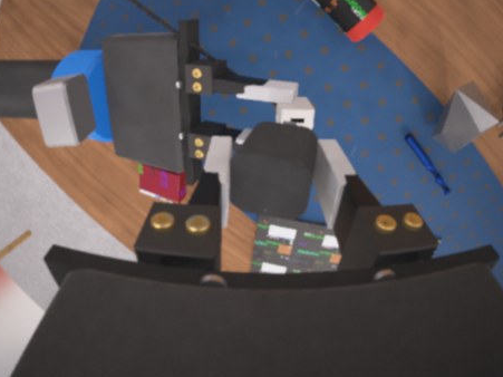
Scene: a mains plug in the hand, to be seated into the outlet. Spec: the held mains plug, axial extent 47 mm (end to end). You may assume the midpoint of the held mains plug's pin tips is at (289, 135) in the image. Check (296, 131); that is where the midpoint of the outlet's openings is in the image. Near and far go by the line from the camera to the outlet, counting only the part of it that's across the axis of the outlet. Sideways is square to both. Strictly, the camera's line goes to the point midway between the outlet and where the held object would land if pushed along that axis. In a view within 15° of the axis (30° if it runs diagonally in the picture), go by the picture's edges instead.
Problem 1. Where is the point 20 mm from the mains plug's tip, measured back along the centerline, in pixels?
(281, 153)
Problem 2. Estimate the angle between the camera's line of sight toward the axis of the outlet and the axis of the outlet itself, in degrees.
25
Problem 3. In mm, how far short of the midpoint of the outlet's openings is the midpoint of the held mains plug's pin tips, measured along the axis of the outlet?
15.0 mm
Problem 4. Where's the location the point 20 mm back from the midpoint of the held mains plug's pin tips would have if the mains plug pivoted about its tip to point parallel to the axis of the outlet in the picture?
(295, 155)
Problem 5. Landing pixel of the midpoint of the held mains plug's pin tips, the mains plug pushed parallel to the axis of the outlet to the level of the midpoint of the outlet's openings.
(285, 123)
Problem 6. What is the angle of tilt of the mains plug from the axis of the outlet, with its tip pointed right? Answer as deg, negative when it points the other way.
14
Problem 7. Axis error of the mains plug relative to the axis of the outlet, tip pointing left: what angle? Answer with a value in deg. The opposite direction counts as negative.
-14
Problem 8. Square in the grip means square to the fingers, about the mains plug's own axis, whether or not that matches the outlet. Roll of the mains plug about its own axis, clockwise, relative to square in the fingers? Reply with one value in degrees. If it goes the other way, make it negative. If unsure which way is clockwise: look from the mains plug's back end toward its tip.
0
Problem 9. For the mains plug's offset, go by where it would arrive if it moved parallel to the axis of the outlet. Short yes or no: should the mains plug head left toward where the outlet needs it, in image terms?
No
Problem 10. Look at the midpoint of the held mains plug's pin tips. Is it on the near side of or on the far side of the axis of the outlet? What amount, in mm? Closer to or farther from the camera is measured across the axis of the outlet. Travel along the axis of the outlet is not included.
6.8 mm to the near side
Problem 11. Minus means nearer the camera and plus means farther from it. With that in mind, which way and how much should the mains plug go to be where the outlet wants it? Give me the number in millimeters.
+6.8 mm
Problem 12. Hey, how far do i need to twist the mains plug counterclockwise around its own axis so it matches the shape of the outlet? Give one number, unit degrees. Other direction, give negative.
0
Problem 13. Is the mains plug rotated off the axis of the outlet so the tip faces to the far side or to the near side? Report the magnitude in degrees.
8° to the far side
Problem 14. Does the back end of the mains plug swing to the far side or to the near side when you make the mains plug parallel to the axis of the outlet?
Far side
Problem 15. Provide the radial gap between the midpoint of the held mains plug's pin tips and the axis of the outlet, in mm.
7.8
